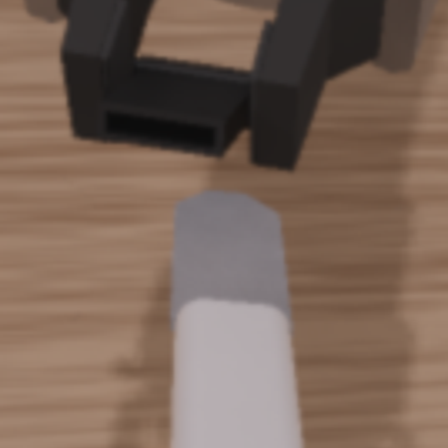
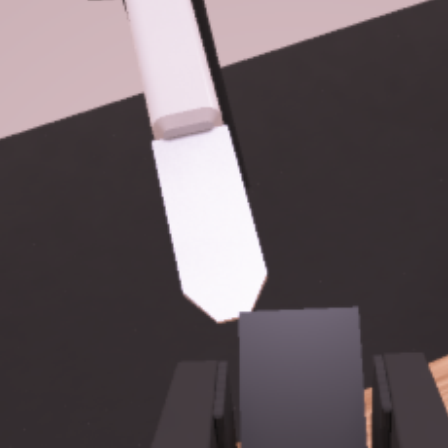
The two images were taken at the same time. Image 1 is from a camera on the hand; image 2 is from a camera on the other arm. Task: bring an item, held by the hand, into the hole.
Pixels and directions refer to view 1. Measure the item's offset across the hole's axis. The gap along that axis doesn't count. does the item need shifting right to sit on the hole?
no
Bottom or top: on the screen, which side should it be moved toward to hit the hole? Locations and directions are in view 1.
top
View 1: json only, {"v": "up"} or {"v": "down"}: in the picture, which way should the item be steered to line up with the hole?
{"v": "up"}
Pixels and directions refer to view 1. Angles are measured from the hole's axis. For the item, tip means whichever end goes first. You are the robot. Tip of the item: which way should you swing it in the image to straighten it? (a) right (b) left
a
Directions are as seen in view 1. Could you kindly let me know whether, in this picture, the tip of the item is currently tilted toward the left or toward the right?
The tip is tilted toward the left.
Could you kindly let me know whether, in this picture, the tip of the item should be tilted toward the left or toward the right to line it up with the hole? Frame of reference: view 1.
The tip should be tilted toward the right.
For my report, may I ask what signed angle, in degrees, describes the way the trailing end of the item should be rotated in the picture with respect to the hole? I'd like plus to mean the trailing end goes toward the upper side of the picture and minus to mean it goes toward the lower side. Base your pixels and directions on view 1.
+8°
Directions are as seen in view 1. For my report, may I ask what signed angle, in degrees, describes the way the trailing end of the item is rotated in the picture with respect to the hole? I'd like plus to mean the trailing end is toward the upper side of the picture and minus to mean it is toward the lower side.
-8°
